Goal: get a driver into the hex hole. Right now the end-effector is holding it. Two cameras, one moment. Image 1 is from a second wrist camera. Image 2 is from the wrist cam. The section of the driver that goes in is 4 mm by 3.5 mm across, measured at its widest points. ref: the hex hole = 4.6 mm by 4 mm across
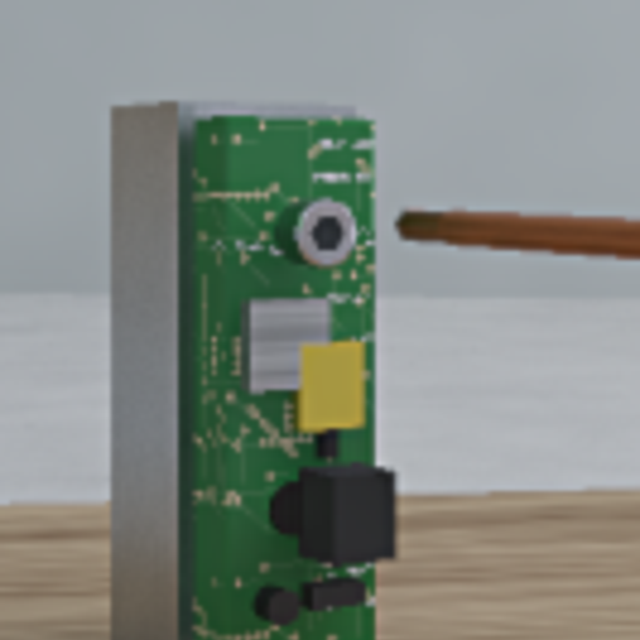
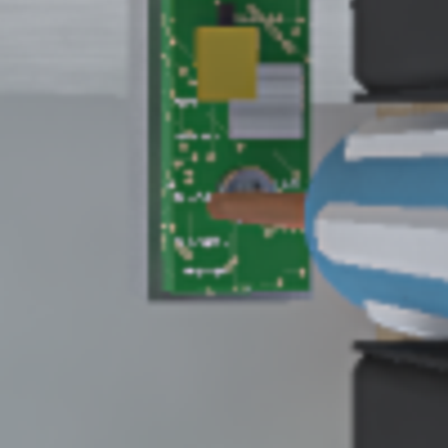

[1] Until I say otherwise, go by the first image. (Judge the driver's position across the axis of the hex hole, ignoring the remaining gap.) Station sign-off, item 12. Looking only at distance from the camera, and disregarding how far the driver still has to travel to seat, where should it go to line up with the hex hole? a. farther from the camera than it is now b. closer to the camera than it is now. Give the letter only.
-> b
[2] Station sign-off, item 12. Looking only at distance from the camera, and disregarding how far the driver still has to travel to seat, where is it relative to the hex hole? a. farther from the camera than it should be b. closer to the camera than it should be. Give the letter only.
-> a
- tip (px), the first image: (408, 225)
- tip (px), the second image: (220, 205)
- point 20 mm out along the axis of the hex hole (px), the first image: (417, 236)
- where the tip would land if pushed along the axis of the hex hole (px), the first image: (371, 224)
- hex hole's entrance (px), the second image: (249, 195)
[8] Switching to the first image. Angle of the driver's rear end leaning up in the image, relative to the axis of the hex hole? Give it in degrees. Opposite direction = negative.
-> -1
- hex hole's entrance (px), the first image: (328, 233)
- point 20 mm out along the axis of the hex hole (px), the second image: (282, 199)
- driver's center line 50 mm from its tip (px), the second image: (327, 212)
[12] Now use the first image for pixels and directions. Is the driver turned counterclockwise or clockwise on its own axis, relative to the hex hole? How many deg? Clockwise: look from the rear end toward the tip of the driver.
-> Unclear from this view: probably between 14° clockwise and 22° counterclockwise. A closer look or another angle would help.
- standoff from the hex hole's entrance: 8.5 mm
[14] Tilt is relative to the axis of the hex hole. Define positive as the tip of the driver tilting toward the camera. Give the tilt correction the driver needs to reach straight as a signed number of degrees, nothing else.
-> 2
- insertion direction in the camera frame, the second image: [-0.12, 0.00, 0.99]
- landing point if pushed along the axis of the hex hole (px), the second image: (208, 203)
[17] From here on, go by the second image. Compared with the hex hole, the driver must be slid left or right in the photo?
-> Right
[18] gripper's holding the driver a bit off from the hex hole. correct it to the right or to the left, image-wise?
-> to the right
